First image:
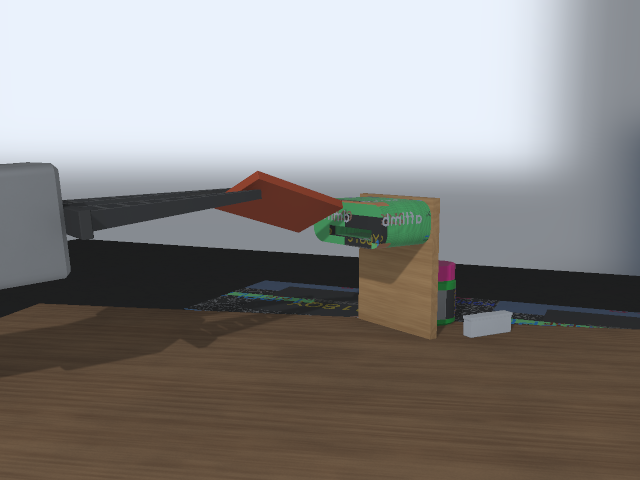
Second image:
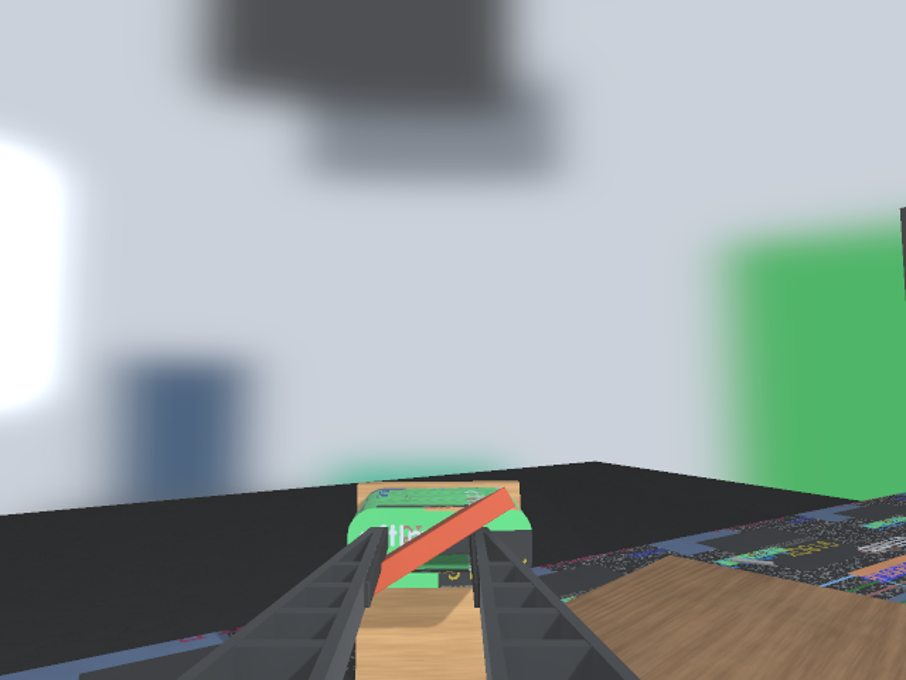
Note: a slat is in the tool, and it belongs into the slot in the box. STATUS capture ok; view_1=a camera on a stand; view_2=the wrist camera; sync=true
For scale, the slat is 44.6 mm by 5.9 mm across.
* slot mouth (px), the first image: [349, 232]
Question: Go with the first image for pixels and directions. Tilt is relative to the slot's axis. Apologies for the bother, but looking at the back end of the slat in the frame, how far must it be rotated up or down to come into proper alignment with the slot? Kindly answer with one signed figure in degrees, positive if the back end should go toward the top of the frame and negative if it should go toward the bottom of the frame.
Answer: -15°
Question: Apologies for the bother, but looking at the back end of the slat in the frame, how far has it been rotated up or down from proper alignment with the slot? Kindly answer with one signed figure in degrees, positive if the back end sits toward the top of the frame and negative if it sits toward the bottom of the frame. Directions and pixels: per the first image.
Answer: +15°
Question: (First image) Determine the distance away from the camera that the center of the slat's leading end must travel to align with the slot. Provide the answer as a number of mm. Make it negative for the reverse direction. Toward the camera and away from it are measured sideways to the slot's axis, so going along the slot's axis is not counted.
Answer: -13.9
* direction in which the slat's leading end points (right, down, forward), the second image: [-0.15, 0.35, 0.92]
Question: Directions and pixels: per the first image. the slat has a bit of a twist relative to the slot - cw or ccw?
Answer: ccw
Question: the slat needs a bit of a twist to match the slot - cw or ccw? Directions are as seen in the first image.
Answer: cw
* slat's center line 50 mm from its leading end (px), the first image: [268, 200]
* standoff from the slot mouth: 15.1 mm
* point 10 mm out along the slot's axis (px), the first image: [338, 233]
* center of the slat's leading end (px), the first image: [319, 217]
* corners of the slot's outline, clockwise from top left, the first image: [329, 224], [371, 230], [371, 241], [329, 234]
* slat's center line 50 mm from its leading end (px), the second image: [428, 543]
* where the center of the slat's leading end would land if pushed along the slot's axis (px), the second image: [414, 537]
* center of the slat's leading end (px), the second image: [413, 547]
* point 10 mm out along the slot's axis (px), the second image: [452, 571]
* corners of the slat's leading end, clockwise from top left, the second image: [358, 571], [458, 510], [465, 523], [365, 586]
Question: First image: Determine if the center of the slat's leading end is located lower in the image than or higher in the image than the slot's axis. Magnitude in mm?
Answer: higher, 12.7 mm
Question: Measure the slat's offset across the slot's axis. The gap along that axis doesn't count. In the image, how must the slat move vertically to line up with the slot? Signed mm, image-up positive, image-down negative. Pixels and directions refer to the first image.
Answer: -12.7 mm
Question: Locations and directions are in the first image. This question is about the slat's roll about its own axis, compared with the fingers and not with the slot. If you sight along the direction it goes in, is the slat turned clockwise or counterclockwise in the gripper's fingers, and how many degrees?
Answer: Counterclockwise, 31 degrees
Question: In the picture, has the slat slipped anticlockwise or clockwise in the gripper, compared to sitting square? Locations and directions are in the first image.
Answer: anticlockwise
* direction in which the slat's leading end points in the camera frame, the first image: [0.68, 0.20, 0.70]
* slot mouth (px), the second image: [451, 563]
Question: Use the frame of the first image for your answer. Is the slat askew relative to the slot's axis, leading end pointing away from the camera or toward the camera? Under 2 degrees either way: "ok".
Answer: away
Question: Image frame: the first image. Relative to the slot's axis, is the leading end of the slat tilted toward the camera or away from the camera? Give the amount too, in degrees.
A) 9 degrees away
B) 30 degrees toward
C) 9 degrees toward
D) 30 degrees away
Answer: A
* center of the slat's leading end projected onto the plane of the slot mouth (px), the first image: [336, 216]
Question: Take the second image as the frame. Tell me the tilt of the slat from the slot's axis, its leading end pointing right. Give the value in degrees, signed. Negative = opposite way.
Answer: -7
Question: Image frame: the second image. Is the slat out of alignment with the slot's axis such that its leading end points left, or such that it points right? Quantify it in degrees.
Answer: left, 7 degrees
